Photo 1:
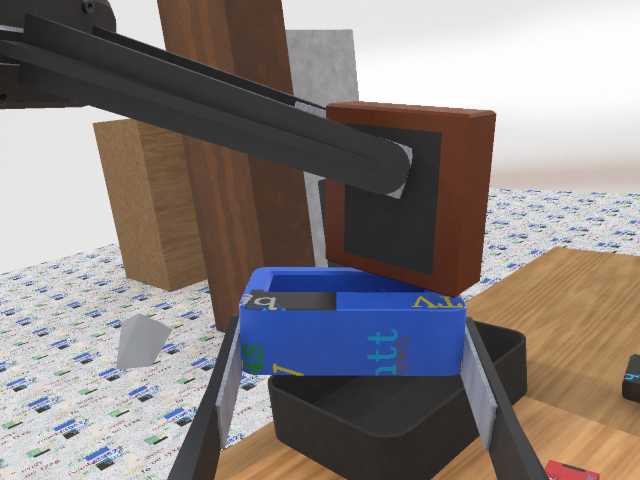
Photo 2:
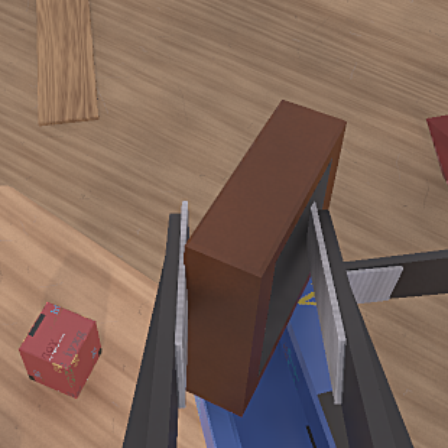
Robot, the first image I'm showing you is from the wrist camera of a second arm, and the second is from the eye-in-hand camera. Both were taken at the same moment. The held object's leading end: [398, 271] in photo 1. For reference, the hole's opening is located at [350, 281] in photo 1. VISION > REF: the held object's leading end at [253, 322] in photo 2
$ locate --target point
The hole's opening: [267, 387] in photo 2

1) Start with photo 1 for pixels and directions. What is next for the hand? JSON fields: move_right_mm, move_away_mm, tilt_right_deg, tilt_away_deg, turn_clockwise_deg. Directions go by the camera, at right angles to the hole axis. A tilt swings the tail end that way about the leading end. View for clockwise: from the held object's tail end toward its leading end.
{"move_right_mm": -14.8, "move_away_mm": -0.4, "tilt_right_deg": 0, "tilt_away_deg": 4, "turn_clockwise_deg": -40}
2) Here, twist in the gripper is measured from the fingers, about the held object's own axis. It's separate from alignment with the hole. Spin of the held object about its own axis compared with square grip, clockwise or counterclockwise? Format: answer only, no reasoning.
clockwise
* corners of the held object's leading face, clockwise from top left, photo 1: [329, 260], [354, 250], [475, 283], [453, 298]
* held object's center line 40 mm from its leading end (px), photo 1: [405, 140]
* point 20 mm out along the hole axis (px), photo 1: [351, 217]
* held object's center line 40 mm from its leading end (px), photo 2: [268, 207]
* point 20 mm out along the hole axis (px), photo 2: [269, 337]
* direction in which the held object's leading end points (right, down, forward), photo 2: [-0.06, 0.76, 0.65]
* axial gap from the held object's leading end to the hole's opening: 3.4 mm
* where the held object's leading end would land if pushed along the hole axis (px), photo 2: [252, 330]
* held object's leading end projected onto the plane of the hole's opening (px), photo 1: [398, 282]
